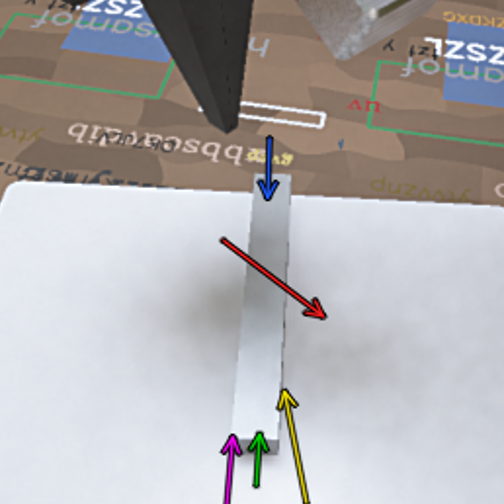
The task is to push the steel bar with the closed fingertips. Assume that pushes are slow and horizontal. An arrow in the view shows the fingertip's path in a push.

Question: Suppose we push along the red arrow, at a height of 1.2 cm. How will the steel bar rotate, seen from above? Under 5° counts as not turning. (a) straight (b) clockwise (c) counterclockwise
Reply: b
